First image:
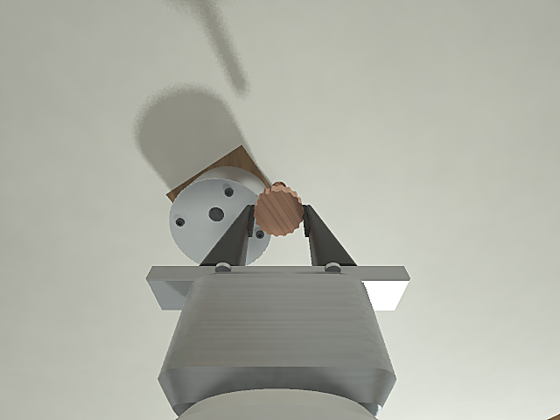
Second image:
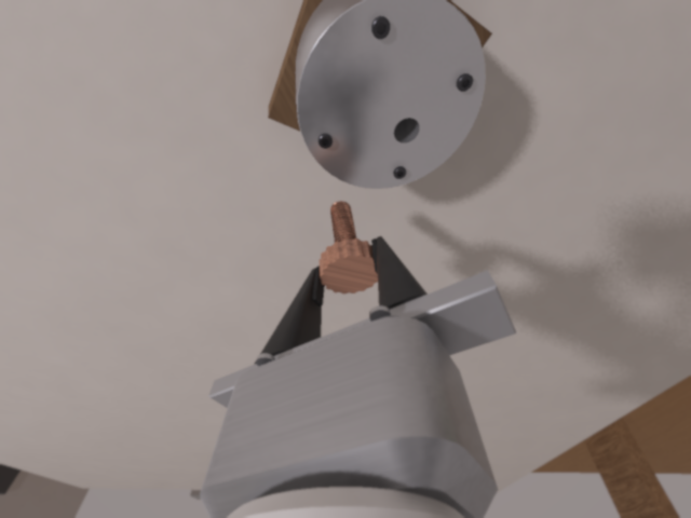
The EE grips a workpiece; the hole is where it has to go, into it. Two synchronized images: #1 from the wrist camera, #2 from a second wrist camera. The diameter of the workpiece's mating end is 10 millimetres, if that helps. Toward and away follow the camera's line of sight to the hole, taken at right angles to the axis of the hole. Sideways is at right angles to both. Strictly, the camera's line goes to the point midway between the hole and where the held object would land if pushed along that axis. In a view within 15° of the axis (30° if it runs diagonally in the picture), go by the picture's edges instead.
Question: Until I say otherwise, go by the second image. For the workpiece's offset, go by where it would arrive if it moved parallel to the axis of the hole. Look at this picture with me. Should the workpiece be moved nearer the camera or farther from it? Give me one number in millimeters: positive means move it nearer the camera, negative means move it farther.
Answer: +26.5 mm

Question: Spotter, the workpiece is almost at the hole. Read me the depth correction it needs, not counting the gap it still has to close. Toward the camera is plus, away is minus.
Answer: +26.5 mm

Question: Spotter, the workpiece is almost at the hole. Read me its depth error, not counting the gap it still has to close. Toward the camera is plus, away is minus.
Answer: -26.5 mm

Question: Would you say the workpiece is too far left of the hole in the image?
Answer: Yes
